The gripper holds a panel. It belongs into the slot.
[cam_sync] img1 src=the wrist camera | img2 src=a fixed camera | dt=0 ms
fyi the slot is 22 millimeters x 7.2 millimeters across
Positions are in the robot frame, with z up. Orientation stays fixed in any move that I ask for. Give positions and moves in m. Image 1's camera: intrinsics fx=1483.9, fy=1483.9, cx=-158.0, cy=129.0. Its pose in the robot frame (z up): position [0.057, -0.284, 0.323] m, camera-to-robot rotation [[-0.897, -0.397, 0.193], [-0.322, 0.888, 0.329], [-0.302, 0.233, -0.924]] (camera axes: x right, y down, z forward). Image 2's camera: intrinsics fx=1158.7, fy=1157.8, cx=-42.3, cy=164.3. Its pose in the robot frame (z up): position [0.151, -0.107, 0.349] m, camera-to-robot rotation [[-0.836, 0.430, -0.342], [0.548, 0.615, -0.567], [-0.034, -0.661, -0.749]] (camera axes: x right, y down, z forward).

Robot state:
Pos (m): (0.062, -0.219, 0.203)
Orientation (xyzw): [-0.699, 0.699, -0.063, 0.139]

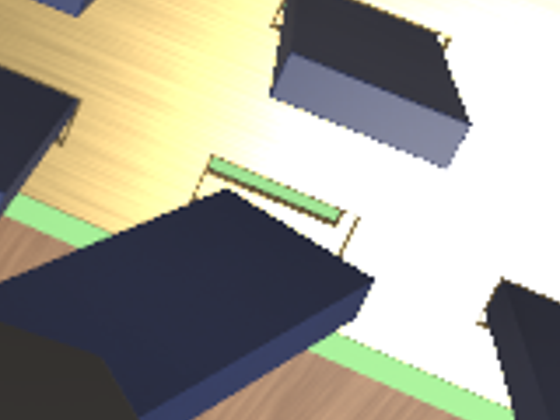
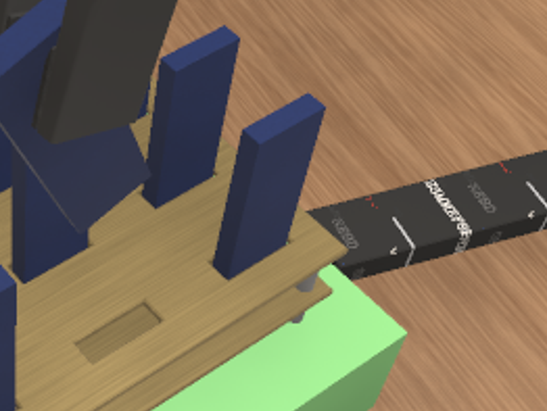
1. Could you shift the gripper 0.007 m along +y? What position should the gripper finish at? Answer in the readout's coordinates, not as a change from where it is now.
(0.062, -0.212, 0.203)
